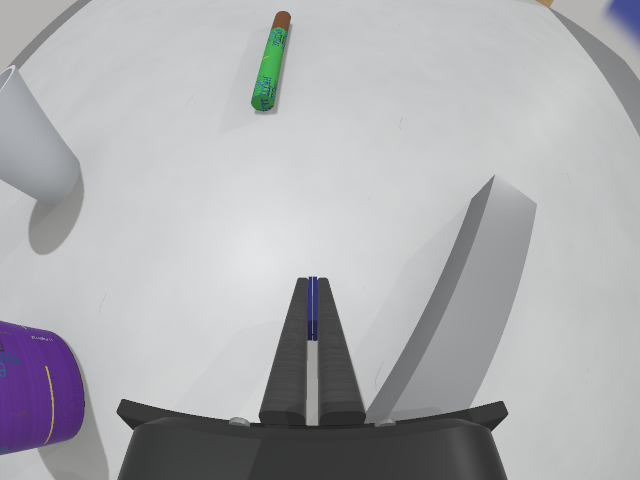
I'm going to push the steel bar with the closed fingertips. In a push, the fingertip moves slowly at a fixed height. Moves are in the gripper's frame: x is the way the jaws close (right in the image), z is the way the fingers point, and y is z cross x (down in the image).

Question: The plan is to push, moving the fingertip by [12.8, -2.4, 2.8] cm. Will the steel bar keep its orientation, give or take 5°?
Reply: No

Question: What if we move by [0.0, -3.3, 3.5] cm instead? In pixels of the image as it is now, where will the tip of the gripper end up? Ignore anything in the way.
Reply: [313, 191]
